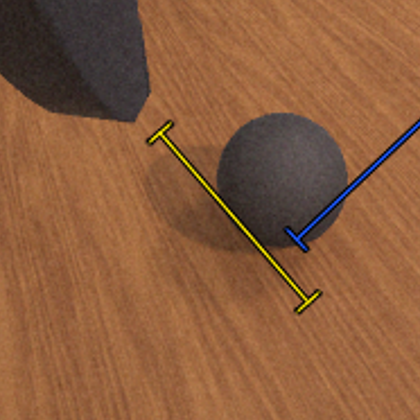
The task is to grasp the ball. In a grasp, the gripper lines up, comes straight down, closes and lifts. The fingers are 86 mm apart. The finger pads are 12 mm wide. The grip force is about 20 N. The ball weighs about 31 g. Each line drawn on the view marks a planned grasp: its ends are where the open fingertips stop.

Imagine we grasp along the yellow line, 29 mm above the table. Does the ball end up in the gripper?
No.
